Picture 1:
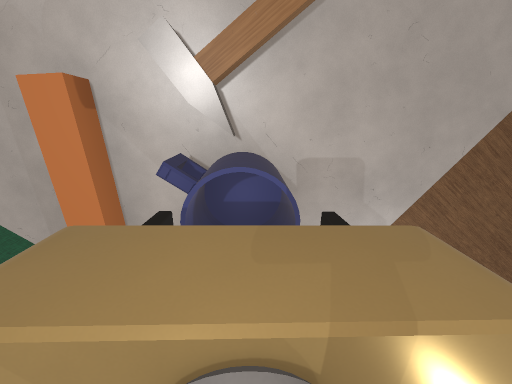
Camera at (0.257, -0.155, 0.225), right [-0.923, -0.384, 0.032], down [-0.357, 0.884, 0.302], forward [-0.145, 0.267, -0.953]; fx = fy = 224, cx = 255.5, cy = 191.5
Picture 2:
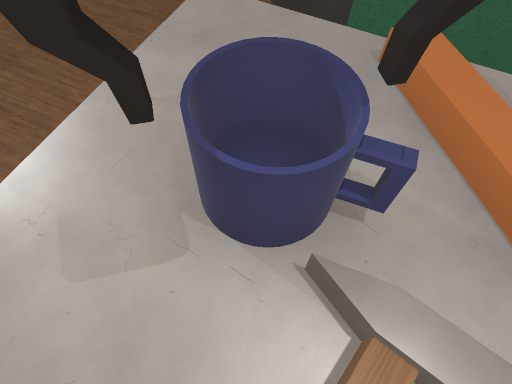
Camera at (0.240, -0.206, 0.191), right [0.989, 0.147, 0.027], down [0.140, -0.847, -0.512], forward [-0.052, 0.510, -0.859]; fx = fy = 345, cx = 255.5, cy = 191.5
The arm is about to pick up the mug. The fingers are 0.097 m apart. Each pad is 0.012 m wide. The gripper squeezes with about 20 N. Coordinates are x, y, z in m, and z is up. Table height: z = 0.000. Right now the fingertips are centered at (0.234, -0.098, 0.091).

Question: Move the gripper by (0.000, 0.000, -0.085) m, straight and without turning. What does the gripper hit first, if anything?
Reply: The mug

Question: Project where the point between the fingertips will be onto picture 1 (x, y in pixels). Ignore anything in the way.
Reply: (247, 184)

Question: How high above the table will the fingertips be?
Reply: 0.006 m
